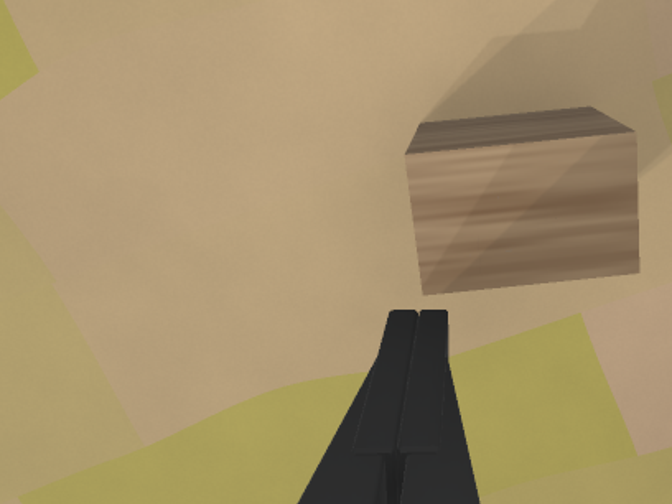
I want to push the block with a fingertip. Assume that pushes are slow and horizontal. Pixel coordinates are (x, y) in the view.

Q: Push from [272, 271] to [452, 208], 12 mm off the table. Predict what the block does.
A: It slides along with almost no turn.
